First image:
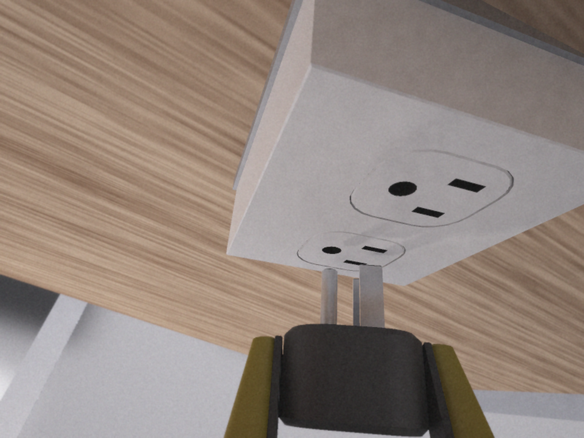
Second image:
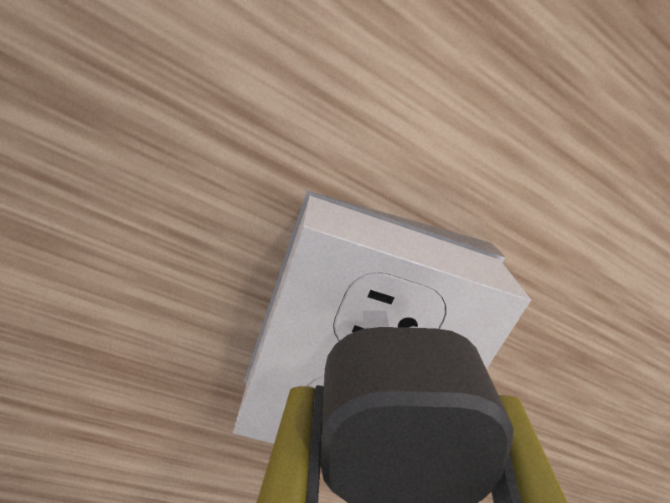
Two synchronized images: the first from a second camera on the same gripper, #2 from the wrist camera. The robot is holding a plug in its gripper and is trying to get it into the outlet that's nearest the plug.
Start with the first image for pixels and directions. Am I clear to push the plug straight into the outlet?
No. Twist the plug 18° clockwise, as seen from its rear end. Then push it straight in.
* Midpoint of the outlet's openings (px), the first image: (349, 253)
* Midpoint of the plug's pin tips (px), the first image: (349, 271)
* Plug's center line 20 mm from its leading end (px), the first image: (349, 340)
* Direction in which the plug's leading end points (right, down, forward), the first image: [0.07, -0.89, 0.45]
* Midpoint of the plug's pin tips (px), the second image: (391, 331)
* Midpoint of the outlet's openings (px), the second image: (389, 320)
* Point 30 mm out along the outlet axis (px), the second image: (403, 396)
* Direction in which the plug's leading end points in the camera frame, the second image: [0.01, -0.43, 0.90]
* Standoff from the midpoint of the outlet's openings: 5.8 mm
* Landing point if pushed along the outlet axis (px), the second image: (389, 320)
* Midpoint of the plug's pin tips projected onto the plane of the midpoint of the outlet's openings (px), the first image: (349, 253)
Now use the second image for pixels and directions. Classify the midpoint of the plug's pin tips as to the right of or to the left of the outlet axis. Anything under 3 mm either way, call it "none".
none
